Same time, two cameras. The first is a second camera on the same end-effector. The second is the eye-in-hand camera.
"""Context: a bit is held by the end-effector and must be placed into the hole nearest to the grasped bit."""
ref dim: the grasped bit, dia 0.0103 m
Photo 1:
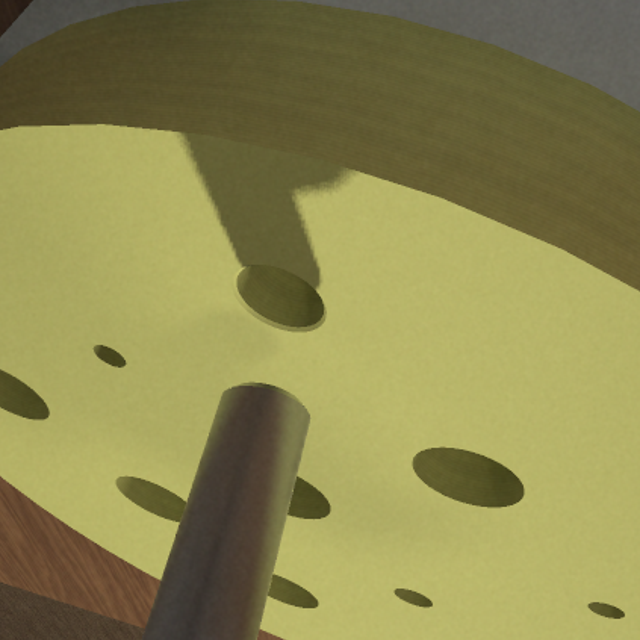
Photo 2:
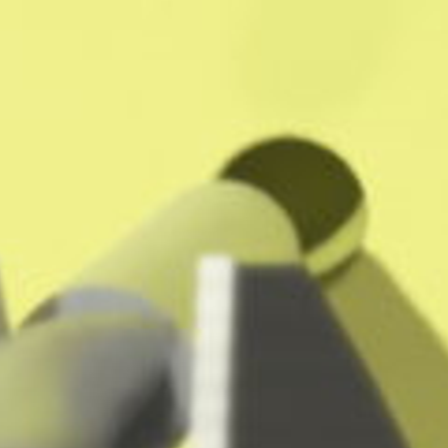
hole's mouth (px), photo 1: [278, 299]
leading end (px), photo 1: [267, 401]
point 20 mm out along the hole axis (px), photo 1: [210, 440]
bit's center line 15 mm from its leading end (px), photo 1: [230, 533]
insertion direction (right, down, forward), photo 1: [0.34, -0.71, 0.61]
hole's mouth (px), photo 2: [288, 218]
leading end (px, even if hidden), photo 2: [225, 256]
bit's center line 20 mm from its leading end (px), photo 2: [163, 320]
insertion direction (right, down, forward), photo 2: [-0.01, -0.27, 0.96]
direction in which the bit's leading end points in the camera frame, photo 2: [0.13, -0.26, 0.96]
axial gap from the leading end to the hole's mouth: 12.8 mm
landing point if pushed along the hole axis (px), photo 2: [233, 221]
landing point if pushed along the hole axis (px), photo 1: [306, 314]
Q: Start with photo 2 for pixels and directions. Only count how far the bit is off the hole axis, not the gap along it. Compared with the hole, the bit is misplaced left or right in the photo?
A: Left
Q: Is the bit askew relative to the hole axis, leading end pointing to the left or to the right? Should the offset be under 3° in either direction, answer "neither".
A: right
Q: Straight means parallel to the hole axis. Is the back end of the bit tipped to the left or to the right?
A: left
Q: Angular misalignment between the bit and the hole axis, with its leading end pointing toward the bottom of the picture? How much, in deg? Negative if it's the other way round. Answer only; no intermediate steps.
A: 0
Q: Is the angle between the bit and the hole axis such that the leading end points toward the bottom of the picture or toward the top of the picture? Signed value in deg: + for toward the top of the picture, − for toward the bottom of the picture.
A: 0
